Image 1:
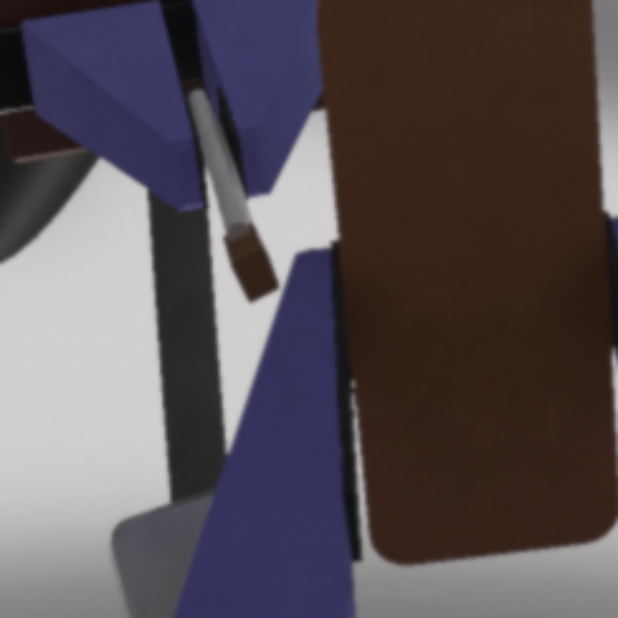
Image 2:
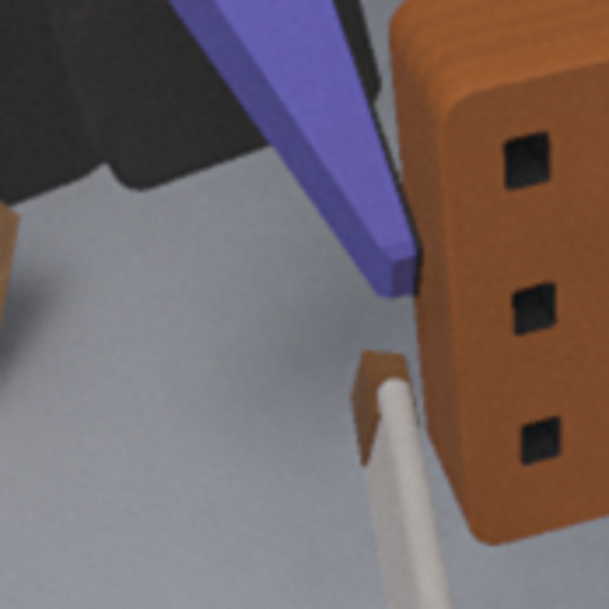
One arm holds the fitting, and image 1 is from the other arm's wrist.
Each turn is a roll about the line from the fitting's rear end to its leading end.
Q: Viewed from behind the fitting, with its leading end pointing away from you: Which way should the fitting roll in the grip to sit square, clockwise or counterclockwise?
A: Counterclockwise
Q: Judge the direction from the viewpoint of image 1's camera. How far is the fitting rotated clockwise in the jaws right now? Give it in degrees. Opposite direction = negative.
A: -17
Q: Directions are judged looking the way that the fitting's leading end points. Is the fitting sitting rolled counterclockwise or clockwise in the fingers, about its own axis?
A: Clockwise
